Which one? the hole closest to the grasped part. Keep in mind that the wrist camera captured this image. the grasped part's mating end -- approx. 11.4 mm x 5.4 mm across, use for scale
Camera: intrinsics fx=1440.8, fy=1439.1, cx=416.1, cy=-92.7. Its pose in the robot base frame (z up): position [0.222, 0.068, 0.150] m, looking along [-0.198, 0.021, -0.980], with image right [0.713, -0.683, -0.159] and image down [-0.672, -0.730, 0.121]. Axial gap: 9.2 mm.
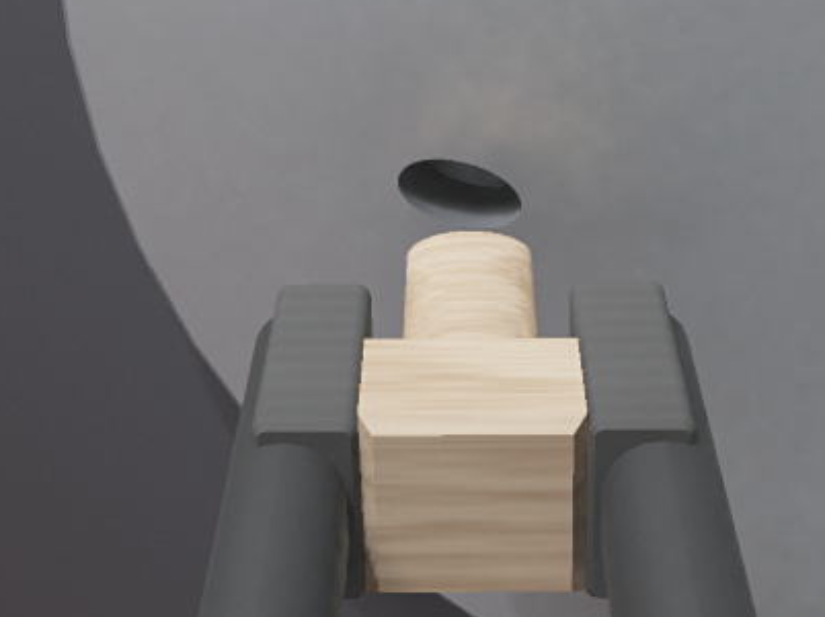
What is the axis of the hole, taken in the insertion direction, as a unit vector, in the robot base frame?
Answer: [0.00, 0.00, -1.00]
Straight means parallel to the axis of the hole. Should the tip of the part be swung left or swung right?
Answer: It should be swung right.
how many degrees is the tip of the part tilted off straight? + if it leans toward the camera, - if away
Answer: +10°
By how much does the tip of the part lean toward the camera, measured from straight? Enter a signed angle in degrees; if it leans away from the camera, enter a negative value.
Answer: 10°
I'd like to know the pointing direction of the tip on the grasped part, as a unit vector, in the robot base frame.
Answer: [0.06, 0.25, -0.97]
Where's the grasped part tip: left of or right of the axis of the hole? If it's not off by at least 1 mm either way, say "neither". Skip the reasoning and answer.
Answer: right
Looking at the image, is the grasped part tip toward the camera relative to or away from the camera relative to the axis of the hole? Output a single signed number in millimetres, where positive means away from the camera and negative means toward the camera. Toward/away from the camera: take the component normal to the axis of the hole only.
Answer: 2.0
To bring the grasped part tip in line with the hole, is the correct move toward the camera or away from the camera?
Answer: toward
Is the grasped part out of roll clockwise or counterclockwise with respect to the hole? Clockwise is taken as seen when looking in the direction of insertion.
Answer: counterclockwise
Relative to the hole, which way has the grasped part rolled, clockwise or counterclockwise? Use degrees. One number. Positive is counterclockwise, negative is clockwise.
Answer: 12
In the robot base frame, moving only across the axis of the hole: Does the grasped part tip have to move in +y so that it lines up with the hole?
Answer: yes
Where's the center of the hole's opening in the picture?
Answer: (459, 193)
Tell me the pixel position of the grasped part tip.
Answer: (469, 256)
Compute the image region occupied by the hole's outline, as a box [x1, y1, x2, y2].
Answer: [397, 159, 521, 228]
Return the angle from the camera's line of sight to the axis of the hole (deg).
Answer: 20
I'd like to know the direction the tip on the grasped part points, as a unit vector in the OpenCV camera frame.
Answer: [0.02, -0.34, 0.94]
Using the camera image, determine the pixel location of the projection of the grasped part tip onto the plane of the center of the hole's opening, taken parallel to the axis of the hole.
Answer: (480, 223)
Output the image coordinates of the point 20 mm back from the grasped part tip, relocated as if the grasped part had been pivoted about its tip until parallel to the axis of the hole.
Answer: (437, 348)
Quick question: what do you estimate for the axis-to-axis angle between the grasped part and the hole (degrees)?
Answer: 15
